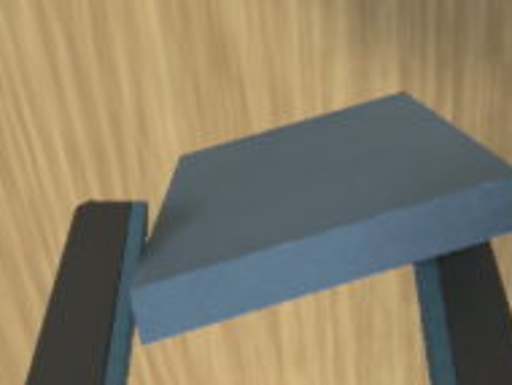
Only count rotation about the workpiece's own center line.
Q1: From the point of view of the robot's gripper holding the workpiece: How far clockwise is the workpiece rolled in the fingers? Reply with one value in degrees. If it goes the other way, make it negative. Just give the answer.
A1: -17.0
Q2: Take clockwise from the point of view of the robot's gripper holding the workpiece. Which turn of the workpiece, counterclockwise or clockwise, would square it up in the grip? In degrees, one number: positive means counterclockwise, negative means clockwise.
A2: -17.0
